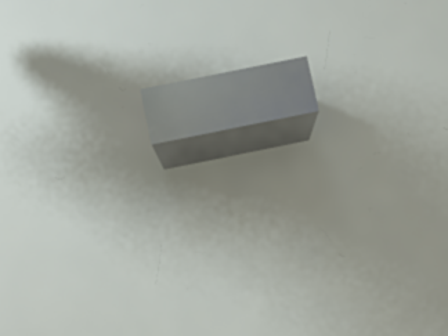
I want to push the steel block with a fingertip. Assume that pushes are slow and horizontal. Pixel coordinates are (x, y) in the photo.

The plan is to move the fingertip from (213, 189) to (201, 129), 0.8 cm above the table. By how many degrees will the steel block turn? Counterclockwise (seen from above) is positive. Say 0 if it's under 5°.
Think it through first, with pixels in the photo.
In the photo, it goes mostly up.
The center of mass is at (230, 116). Projected to the push's height, it's at (231, 124).
The push's line passes left of the center of mass.
Pushing up, left of the center of mass, turns it clockwise.
Answer: -23
